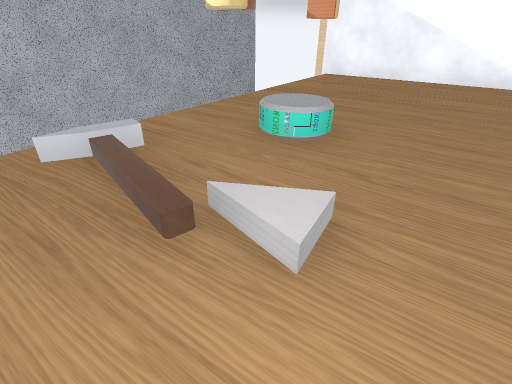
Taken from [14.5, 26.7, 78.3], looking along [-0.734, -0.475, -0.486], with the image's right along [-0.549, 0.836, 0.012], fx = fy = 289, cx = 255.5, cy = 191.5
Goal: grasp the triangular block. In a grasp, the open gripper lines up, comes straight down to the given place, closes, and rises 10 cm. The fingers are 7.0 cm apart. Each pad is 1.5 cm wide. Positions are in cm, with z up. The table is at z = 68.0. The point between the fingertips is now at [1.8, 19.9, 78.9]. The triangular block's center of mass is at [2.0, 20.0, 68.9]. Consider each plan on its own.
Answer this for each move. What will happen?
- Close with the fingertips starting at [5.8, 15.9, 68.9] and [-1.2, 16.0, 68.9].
A finger hits the hammer on the way in.
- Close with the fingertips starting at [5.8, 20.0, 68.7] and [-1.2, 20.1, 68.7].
It's held firmly, and lifts cleanly.
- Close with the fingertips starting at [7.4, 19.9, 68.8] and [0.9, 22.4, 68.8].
A finger hits the triangular block on the way in.
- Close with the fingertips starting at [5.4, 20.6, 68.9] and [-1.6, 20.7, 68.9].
It's held firmly, and lifts cleanly.
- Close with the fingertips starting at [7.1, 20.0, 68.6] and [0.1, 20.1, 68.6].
A finger hits the triangular block on the way in.
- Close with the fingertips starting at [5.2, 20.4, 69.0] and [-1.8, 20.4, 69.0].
It's held firmly, and lifts cleanly.
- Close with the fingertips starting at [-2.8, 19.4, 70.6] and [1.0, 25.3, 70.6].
The fingers miss it, and close on air.
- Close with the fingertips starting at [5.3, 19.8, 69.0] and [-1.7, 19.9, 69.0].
It's held firmly, and lifts cleanly.
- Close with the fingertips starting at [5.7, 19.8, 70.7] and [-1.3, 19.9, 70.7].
The fingers miss it, and close on air.
